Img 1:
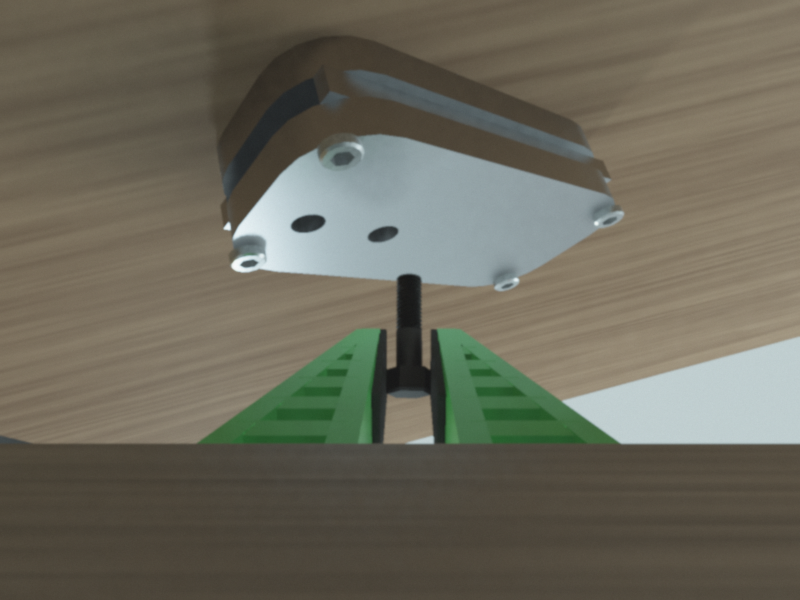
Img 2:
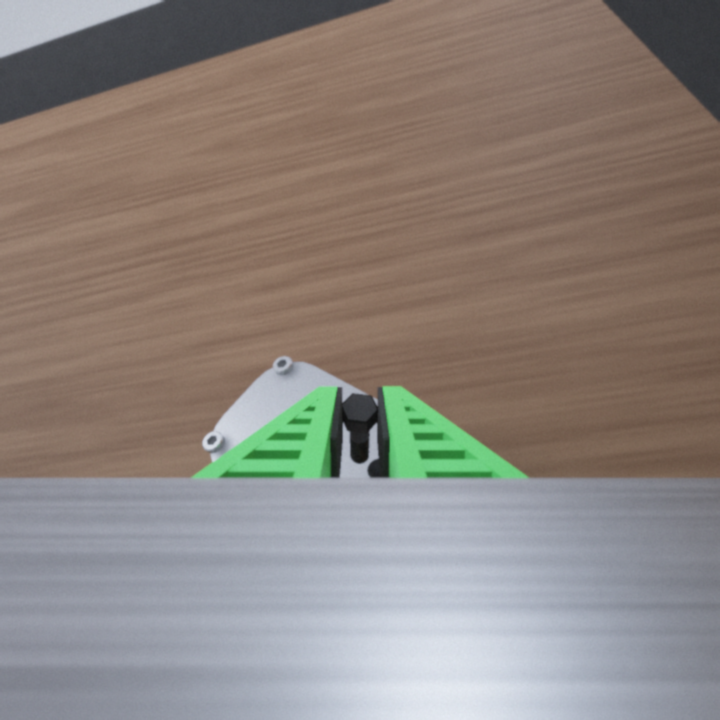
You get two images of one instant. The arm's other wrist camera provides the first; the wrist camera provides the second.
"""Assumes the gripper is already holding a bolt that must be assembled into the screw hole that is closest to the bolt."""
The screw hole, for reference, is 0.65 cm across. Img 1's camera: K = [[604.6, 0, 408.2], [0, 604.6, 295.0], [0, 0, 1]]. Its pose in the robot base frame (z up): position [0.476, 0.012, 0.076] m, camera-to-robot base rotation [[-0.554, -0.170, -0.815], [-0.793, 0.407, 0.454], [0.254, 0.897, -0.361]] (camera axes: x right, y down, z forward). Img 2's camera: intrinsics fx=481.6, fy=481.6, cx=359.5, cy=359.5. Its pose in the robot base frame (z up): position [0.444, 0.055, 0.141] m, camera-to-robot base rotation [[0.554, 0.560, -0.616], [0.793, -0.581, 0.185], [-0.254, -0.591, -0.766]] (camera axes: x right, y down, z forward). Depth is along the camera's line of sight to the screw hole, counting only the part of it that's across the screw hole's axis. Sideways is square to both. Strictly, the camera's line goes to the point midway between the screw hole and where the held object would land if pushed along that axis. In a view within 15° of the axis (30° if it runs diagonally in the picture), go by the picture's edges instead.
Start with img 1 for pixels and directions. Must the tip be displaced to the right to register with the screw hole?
no
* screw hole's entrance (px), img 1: (383, 234)
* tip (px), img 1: (409, 278)
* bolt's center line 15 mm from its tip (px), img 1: (409, 353)
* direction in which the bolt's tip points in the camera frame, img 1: [0.00, -0.94, 0.35]
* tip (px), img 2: (359, 455)
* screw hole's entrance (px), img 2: (378, 469)
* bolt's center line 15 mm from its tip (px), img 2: (359, 425)
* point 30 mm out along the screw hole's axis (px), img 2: (348, 414)
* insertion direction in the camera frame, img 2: [0.25, 0.59, 0.77]
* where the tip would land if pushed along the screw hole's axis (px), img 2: (369, 473)
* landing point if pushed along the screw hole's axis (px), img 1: (395, 229)
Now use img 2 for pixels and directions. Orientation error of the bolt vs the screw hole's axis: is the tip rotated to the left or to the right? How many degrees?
14° left
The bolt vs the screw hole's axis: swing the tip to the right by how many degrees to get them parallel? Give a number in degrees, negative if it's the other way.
14
